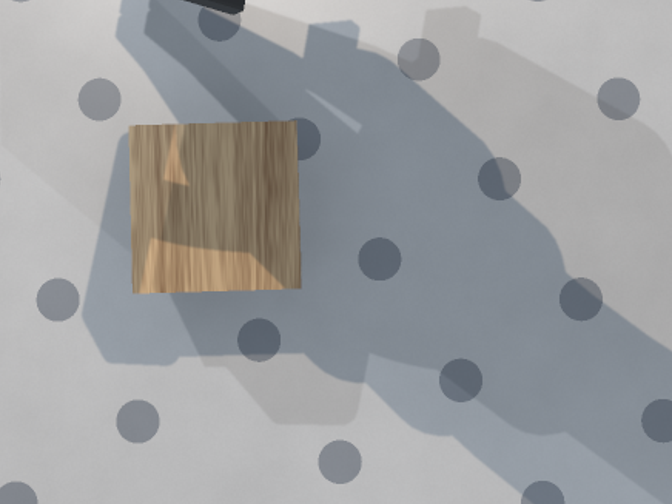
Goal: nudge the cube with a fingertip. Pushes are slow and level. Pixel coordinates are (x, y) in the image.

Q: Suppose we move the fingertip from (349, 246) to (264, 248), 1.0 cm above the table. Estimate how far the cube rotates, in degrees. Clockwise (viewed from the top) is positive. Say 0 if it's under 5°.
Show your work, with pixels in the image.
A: In the image, it goes mostly left.
The center of mass is at (223, 207). Projected to the push's height, it's at (227, 208).
The push's line passes below the center of mass.
Pushing left, below the center of mass, turns it clockwise.
Answer: 21
